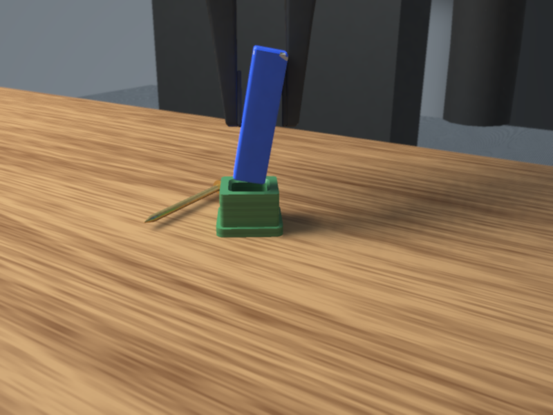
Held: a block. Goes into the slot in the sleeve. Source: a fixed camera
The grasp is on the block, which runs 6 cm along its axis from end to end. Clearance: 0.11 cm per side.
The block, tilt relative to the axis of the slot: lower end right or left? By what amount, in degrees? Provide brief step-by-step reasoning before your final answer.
Lower end at x=248, y=178
50 mm back along its center line: x=267, y=71
If it were straight, that would be at x=247, y=69
The difference has a component of 19.5 px right
At about 2.26 px/mm, that's 19.5 / 2.26 = 8.6 mm
Its top leans asin(8.6 / 50) = 10° that way, so its lower end points left
So: 10° left
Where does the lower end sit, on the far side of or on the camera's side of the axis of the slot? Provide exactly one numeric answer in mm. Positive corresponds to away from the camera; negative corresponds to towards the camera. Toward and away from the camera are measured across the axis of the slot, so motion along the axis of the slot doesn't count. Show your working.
Lower end at x=248, y=178, slot at x=249, y=184
Gap along the axis ≈ 4.8 mm
Pushed straight in, it lands at x=248, y=187
Its miss has a component of 2.7 px towards the camera
Scale that way ≈ 0.66 px/mm
Offset = 2.7 / 0.66 = 4.1 mm
So: -4.1
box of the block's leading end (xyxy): [234, 171, 263, 184]
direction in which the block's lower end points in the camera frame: [-0.18, 0.93, 0.33]
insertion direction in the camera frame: [-0.01, 0.94, 0.35]
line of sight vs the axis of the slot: 72°
